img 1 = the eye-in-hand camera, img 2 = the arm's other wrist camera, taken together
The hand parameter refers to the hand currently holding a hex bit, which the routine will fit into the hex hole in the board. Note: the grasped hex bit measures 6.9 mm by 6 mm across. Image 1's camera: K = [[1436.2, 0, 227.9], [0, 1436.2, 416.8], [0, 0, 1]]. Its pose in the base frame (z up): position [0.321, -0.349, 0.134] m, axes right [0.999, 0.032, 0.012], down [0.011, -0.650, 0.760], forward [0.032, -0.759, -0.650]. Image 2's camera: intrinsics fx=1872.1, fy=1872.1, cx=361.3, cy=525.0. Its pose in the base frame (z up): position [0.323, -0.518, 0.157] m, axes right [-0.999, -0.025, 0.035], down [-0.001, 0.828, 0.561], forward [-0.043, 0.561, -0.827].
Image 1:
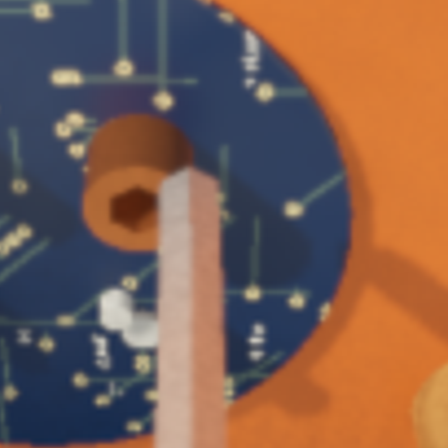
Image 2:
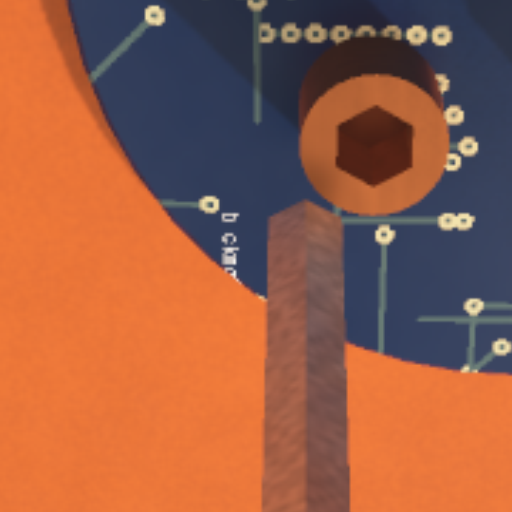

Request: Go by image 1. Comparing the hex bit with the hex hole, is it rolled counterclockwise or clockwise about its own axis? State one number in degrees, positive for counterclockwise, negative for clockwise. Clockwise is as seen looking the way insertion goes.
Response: 1
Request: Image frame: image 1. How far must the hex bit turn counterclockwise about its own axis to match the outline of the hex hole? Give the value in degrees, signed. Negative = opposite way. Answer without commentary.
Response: -1
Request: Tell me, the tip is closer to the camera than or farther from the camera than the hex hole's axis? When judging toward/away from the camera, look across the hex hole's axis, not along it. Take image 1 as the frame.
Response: Closer
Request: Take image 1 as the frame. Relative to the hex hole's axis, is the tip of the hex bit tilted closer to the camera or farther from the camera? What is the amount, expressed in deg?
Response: 8° farther
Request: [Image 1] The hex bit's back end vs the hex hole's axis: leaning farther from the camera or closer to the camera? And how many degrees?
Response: 8° closer
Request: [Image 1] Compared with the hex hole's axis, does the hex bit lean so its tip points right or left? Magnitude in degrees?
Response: 0°
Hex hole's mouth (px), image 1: x=138, y=210
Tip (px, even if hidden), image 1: x=189, y=192
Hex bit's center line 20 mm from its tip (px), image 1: x=190, y=306
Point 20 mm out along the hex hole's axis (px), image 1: x=132, y=339
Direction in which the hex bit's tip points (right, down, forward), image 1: [-0.02, -0.67, 0.75]
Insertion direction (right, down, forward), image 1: [-0.01, -0.76, 0.65]
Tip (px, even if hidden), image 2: x=305, y=232
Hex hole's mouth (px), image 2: x=374, y=146
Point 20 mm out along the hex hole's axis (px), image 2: x=385, y=253
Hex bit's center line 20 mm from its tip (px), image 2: x=305, y=380
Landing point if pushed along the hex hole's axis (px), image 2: x=304, y=213
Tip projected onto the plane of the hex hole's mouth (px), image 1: x=189, y=169
